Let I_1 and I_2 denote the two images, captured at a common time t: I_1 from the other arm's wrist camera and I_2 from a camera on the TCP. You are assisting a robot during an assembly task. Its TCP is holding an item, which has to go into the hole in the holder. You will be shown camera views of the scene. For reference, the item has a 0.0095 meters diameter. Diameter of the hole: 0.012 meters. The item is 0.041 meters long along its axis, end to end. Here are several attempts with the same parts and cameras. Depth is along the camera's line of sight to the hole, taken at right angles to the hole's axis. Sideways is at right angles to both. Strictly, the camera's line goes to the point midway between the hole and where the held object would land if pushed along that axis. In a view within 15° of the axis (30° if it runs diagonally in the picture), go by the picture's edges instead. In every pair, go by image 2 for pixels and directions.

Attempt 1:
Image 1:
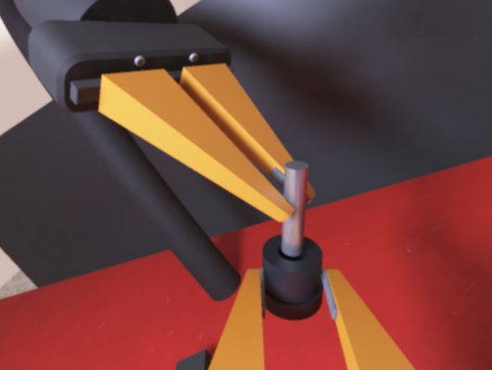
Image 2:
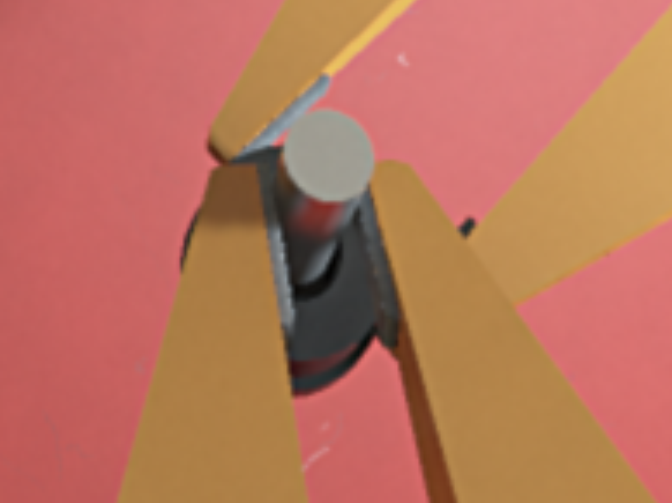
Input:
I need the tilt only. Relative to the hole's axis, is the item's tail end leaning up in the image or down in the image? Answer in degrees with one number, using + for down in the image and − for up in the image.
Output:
0
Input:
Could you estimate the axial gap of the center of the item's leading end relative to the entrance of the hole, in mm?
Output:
1.0 mm

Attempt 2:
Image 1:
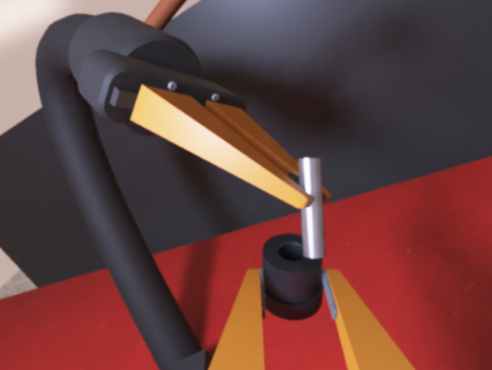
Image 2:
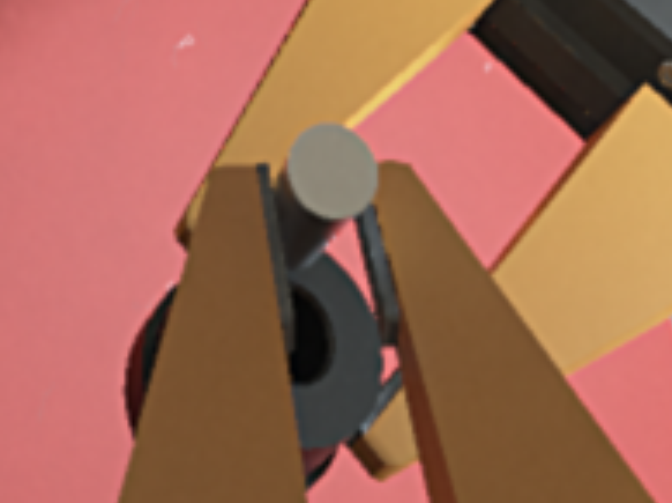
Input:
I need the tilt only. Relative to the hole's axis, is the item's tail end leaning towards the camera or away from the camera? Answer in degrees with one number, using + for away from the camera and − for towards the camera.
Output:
-25
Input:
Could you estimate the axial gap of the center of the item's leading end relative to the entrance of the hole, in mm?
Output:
3.9 mm

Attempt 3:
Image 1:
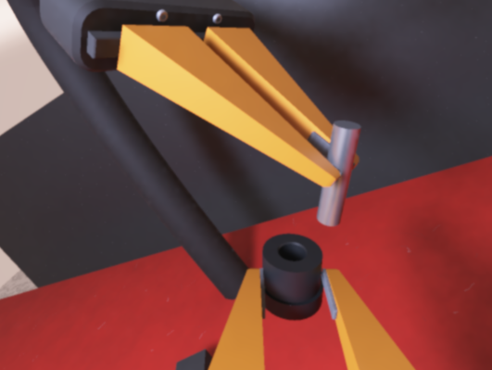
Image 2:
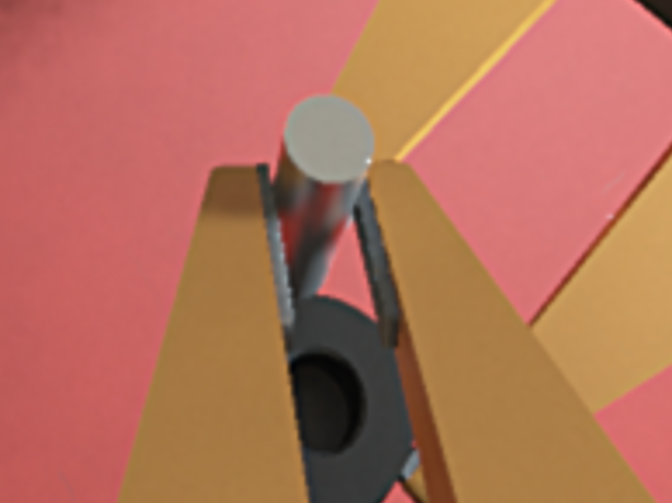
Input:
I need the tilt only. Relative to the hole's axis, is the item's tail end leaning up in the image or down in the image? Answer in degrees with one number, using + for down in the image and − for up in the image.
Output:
-6
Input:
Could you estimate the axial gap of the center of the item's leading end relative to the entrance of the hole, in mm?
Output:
20.5 mm

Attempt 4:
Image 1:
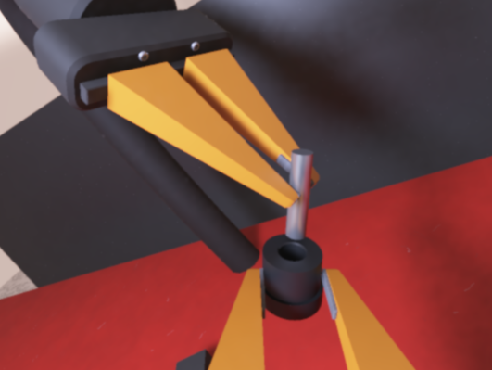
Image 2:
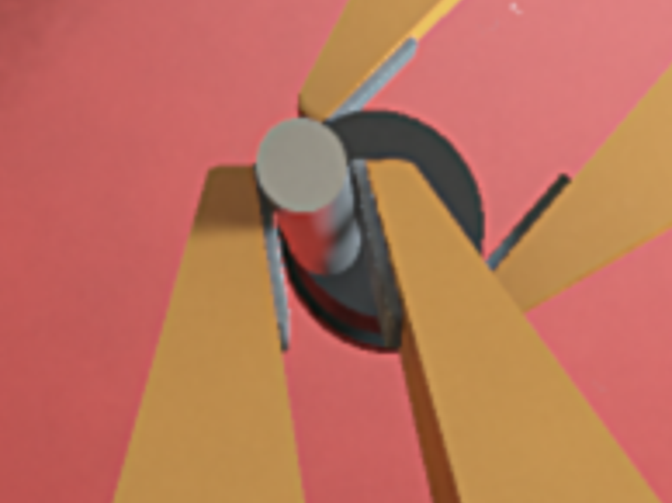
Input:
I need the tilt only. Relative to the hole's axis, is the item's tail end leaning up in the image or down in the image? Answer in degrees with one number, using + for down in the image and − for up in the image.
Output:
1
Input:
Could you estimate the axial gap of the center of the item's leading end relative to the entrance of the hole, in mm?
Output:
2.8 mm

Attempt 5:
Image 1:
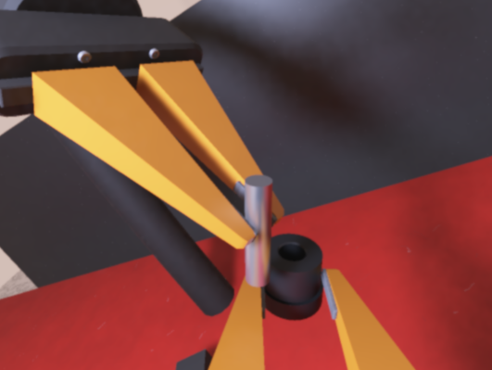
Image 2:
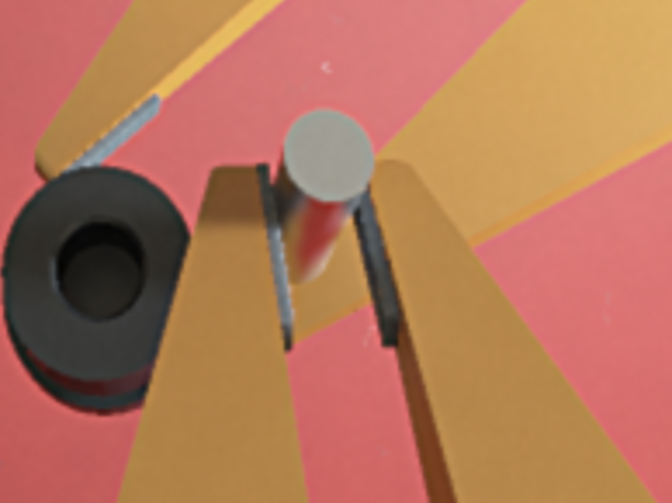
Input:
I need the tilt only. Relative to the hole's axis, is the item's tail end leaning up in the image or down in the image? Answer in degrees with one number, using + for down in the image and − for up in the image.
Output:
0
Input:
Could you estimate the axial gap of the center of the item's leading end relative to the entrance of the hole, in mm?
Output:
4.2 mm

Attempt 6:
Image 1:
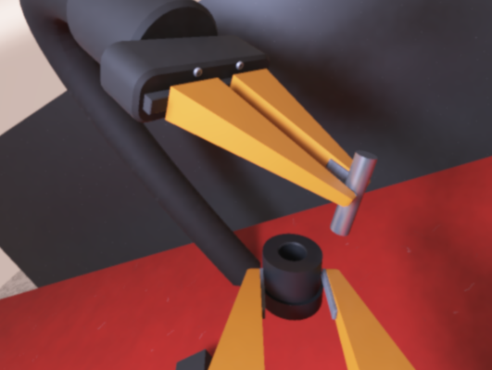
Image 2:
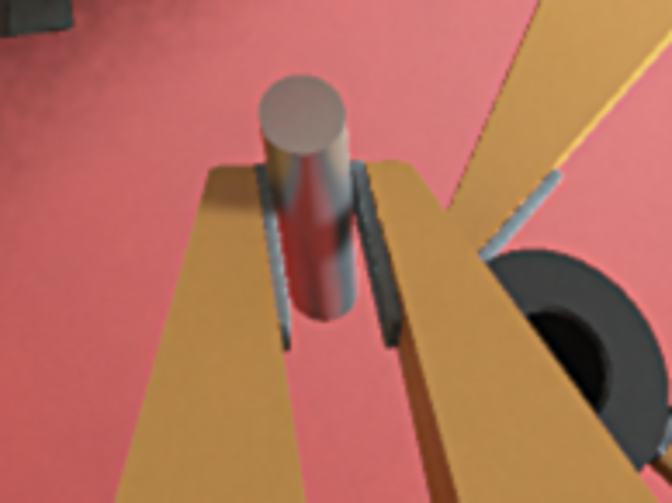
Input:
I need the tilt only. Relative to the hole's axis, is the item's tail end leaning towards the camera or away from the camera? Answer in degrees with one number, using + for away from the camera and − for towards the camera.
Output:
4
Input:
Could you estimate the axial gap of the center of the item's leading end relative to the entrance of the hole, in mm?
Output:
1.1 mm
